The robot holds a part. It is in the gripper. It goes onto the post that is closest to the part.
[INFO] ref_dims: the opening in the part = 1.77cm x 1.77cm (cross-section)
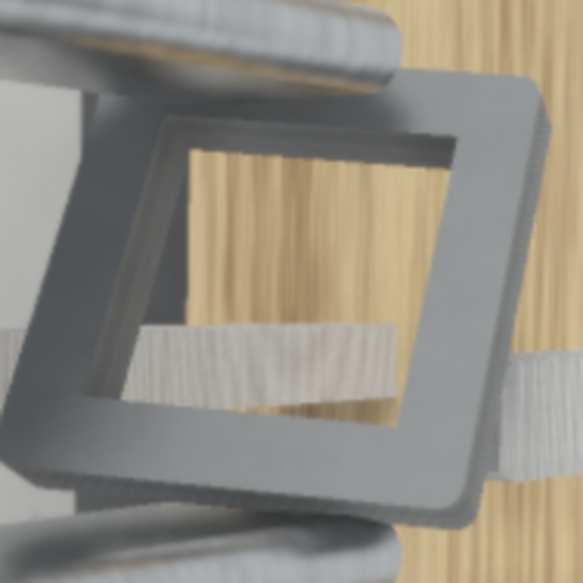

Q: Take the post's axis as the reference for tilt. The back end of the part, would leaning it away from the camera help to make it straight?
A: Yes
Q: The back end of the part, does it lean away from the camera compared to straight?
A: No
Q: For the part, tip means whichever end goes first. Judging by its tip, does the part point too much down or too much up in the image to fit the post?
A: down
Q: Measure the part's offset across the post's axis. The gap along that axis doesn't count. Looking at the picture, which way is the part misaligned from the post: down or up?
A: Up
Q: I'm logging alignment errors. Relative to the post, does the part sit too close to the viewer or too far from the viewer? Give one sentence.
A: It sits too far from the viewer.
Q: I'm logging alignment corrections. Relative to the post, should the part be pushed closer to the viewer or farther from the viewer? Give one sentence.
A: It should be pushed closer to the viewer.
